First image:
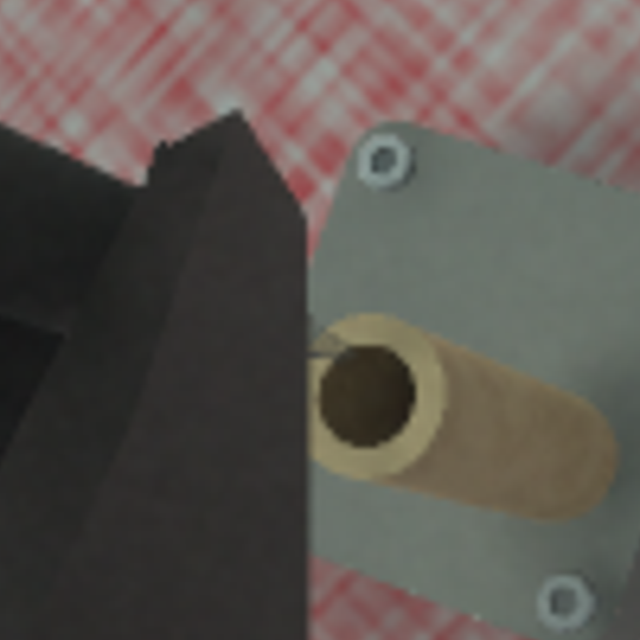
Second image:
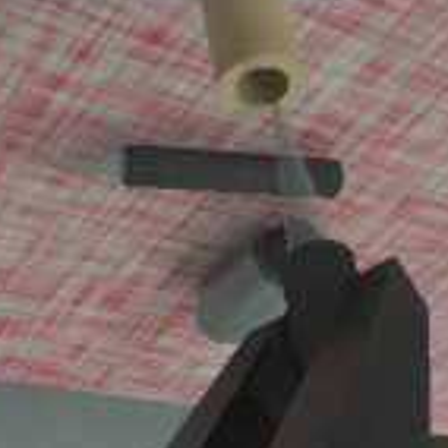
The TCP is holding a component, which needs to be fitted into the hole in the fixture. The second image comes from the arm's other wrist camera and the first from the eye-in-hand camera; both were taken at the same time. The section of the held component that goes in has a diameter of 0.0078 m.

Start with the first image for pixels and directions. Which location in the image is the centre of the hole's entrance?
(366, 396)
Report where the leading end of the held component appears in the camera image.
(346, 352)
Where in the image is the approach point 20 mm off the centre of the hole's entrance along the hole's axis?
(276, 366)
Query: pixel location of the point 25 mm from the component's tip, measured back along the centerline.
(228, 308)
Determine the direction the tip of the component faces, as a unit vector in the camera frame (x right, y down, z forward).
[0.28, 0.23, 0.93]
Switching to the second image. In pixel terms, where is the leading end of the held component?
(276, 104)
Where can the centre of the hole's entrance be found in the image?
(261, 87)
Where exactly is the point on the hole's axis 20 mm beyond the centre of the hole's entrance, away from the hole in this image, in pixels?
(284, 181)
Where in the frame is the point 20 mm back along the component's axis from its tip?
(299, 198)
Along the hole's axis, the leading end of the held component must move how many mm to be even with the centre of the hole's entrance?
1 mm
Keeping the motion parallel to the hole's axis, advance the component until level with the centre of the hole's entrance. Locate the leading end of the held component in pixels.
(274, 99)
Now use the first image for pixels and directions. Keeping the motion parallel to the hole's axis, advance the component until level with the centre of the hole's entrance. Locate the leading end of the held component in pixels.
(351, 354)
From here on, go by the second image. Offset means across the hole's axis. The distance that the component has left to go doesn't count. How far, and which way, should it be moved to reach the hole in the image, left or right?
2 mm left
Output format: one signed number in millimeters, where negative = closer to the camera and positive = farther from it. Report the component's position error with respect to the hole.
4
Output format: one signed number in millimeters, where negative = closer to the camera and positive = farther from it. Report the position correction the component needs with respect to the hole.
-4
